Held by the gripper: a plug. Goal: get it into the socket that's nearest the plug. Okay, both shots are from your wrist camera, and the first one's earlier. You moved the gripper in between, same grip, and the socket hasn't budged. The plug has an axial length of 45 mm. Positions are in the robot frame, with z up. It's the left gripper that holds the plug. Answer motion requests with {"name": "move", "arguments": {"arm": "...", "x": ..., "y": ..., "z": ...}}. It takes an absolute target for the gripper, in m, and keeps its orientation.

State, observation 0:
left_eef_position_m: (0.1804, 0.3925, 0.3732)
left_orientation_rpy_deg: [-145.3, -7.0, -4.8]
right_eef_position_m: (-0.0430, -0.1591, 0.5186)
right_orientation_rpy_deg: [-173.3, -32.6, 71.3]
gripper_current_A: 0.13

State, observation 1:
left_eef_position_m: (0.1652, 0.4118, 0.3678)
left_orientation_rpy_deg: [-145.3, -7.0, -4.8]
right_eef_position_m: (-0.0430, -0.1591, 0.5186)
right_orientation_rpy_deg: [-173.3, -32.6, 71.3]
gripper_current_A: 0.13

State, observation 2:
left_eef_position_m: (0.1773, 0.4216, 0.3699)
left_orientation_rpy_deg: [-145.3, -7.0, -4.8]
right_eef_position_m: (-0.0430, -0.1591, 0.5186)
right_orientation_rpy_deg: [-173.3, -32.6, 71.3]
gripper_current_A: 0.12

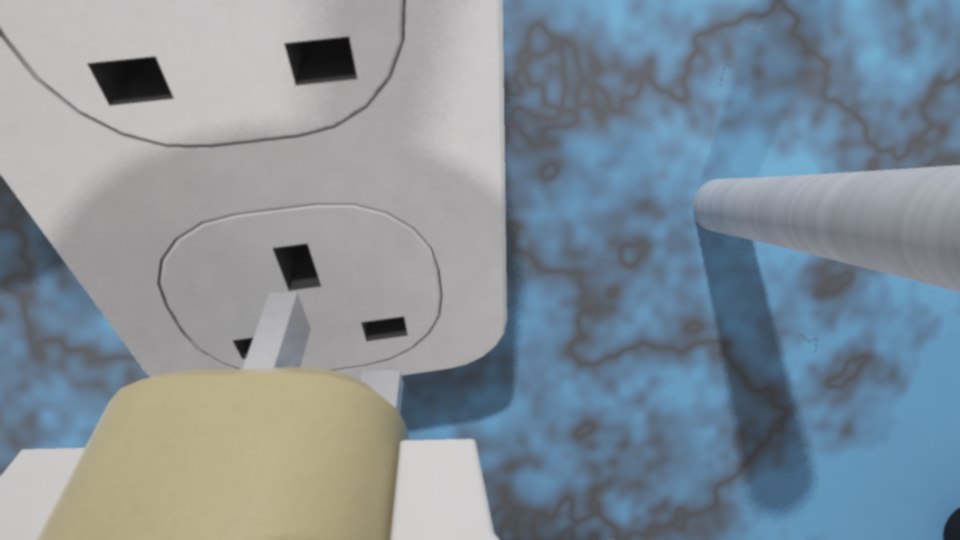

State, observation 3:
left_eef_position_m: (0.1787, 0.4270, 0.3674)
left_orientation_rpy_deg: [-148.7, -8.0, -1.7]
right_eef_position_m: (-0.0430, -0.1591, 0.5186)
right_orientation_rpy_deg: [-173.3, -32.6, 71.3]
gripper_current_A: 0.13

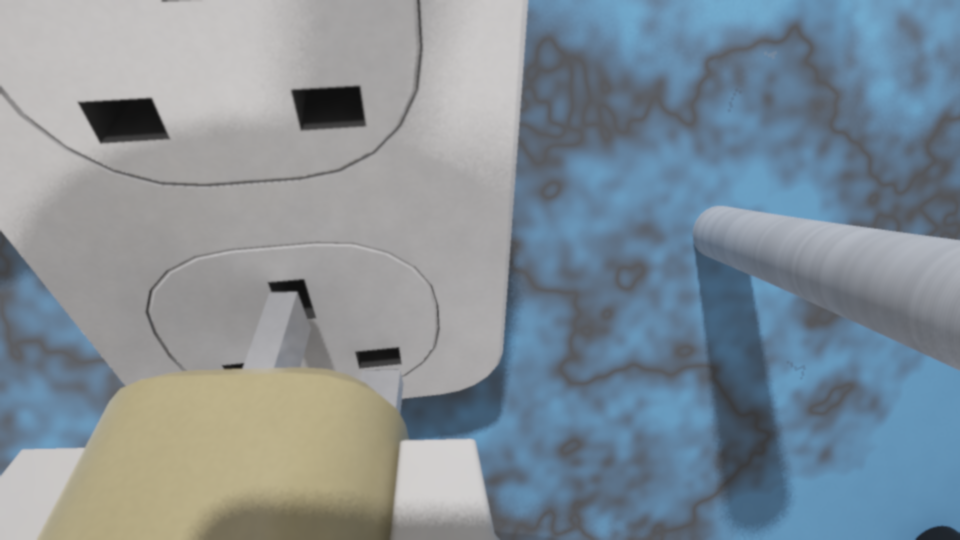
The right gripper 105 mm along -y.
{"name": "move", "arguments": {"arm": "right", "x": -0.0430, "y": -0.2641, "z": 0.5186}}
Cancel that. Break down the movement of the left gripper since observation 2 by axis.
(0.0014, 0.0054, -0.0025)
